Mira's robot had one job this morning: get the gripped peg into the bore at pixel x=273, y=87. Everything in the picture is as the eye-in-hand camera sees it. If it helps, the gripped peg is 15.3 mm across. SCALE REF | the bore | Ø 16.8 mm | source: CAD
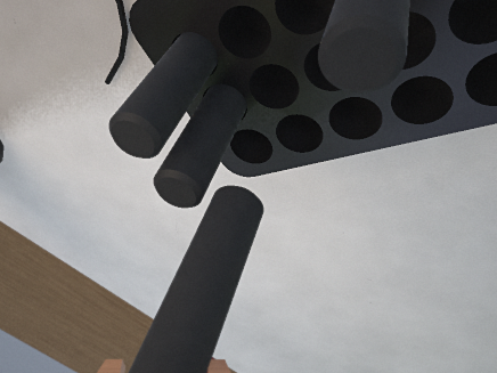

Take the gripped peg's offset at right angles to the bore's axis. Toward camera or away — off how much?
14 mm away from the camera.
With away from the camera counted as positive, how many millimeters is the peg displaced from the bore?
14 mm
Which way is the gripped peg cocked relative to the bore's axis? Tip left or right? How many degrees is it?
right, 0.5°
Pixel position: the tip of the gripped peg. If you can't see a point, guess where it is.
[239, 200]
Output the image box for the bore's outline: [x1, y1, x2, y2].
[249, 64, 299, 108]
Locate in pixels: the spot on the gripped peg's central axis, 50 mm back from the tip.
[170, 367]
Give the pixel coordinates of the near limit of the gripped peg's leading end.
[245, 188]
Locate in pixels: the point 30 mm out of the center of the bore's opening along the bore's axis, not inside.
[248, 144]
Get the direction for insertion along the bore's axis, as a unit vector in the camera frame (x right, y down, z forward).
[0.32, -0.69, 0.65]
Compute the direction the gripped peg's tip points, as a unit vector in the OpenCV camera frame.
[0.32, -0.69, 0.65]
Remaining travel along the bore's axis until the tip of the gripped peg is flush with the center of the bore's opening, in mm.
39 mm
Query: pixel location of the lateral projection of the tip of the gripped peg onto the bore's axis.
[239, 165]
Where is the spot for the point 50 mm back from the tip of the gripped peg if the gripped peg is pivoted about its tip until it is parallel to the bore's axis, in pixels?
[172, 367]
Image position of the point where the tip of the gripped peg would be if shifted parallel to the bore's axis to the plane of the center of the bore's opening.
[271, 122]
